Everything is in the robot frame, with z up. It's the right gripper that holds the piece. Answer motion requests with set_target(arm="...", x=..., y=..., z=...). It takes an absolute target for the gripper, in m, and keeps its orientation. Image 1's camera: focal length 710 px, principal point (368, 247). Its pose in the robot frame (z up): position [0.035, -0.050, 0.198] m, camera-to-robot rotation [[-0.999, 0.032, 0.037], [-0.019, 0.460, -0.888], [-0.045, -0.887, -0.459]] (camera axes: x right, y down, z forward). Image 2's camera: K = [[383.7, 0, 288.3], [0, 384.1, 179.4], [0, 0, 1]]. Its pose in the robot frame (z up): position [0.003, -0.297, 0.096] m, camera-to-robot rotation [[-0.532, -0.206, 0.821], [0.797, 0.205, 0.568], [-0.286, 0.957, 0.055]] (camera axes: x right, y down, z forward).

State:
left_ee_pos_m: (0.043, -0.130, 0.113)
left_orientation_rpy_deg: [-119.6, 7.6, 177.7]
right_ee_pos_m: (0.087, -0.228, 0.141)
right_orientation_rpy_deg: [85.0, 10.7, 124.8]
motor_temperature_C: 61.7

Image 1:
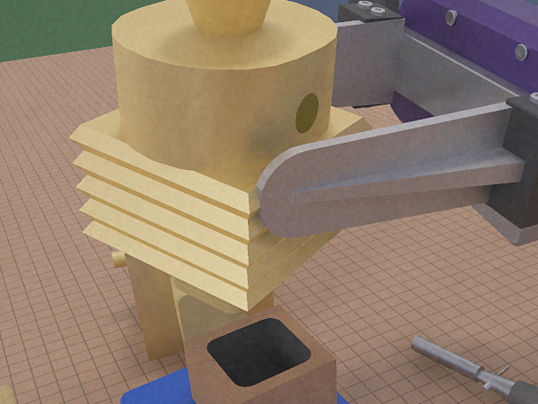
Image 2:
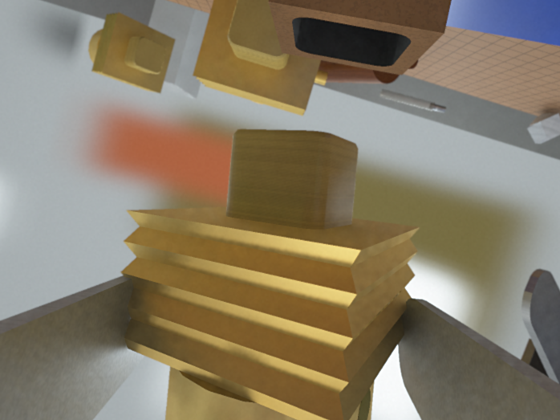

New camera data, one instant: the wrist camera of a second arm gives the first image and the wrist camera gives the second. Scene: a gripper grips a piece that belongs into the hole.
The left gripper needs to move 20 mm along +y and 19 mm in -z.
set_target(arm="left", x=0.043, y=-0.110, z=0.094)
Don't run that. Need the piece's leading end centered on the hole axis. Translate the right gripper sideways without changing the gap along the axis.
set_target(arm="right", x=0.079, y=-0.224, z=0.140)
